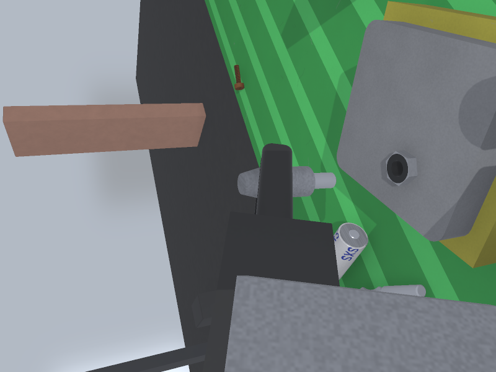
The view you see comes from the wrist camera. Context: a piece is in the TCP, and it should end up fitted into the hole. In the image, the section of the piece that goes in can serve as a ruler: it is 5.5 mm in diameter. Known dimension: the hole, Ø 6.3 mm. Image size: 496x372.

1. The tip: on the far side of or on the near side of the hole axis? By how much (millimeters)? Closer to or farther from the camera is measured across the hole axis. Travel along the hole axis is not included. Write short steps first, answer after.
Tip at (333, 180), hole at (397, 168)
Gap along the axis ≈ 28.7 mm
Pushed straight in, it lands at (396, 173)
Its miss has a component of 0.7 px to the far side
Scale that way ≈ 1.88 px/mm
Offset = 0.7 / 1.88 = 0.4 mm
=> 0.4 mm to the far side
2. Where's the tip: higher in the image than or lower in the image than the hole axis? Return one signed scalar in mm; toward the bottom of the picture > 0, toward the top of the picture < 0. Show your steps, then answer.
Tip at (333, 180), hole at (397, 168)
Gap along the axis ≈ 28.7 mm
Pushed straight in, it lands at (396, 173)
Its miss has a component of 5.1 px toward the bottom of the picture
Scale that way ≈ 2.63 px/mm
Offset = 5.1 / 2.63 = 1.9 mm
=> 1.9
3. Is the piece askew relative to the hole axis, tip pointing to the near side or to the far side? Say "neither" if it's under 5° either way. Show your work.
Tip at (333, 180)
30 mm back along its center line: (256, 183)
If it were straight, that would be at (255, 188)
The difference has a component of 1.8 px to the near side
At about 1.18 px/mm, that's 1.8 / 1.18 = 1.5 mm
Its rear end leans asin(1.5 / 30) = 3° that way, so its tip points to the far side
=> neither
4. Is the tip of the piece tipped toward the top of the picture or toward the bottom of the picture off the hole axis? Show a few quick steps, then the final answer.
Tip at (333, 180)
30 mm back along its center line: (256, 183)
If it were straight, that would be at (255, 188)
The difference has a component of 4.6 px toward the top of the picture
At about 3.07 px/mm, that's 4.6 / 3.07 = 1.5 mm
Its rear end leans asin(1.5 / 30) = 3° that way, so its tip points toward the bottom of the picture
=> down
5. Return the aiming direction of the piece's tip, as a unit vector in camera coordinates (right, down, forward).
[0.91, -0.04, 0.41]
